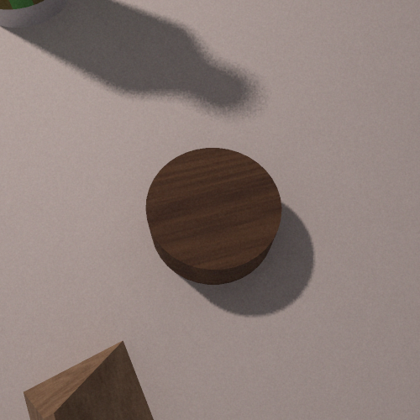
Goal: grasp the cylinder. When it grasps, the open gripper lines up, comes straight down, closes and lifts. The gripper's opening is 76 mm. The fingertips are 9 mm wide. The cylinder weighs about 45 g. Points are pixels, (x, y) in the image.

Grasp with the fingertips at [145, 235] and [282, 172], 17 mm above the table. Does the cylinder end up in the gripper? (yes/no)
yes
